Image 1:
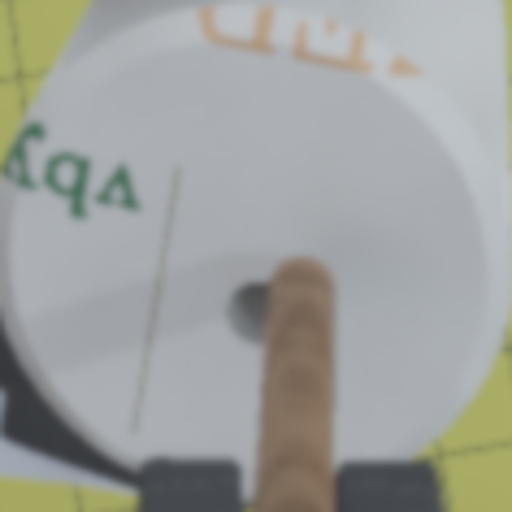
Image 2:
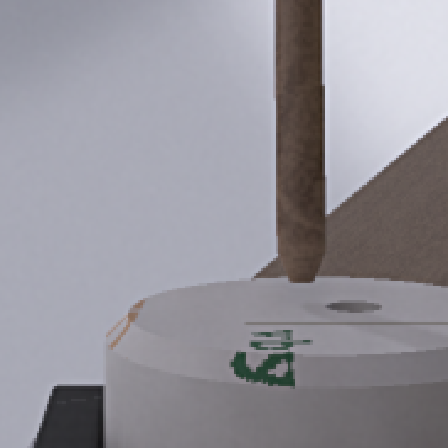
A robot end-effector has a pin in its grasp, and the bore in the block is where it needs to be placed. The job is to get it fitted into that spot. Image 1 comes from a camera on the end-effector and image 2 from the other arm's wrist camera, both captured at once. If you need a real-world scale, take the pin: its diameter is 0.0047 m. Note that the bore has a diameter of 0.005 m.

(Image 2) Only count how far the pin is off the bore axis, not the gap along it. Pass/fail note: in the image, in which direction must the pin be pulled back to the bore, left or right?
Right
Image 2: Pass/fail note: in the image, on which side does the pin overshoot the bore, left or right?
Left
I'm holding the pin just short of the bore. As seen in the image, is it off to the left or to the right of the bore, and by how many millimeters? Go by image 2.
To the left, 5 mm
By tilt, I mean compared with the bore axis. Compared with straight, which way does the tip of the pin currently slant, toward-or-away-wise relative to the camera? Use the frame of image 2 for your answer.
Toward the camera
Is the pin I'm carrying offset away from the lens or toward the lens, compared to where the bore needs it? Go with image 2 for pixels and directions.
It's offset away from the lens.
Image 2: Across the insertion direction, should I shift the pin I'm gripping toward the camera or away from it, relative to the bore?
I should shift it toward the camera.
